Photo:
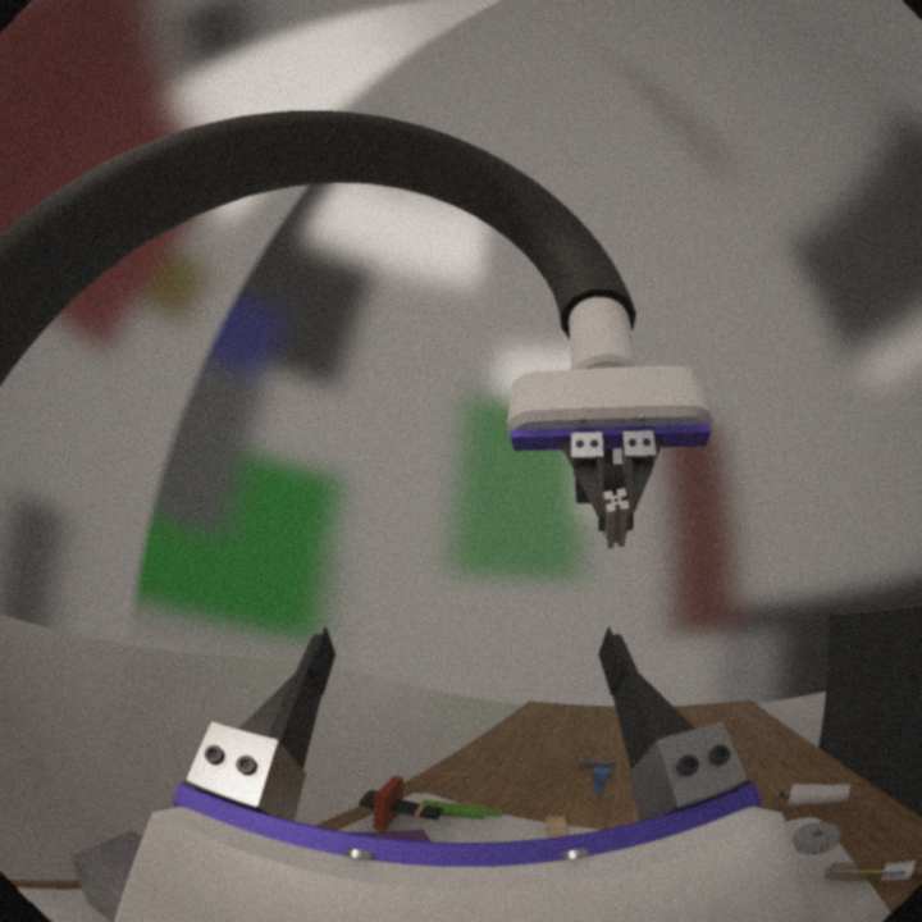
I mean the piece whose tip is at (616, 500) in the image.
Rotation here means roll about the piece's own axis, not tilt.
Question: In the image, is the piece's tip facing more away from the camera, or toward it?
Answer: Toward
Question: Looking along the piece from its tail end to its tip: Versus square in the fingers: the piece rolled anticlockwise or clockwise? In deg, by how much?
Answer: 9° clockwise
